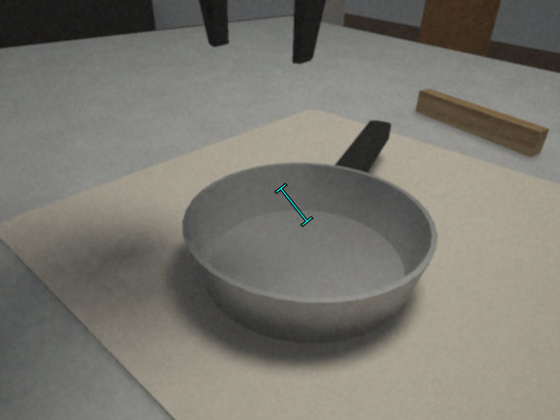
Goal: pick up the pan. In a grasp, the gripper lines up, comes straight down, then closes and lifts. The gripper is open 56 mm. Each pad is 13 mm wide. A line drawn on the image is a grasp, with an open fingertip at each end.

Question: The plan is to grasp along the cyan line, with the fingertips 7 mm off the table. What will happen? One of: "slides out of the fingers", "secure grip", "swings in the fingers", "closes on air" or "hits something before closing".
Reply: swings in the fingers
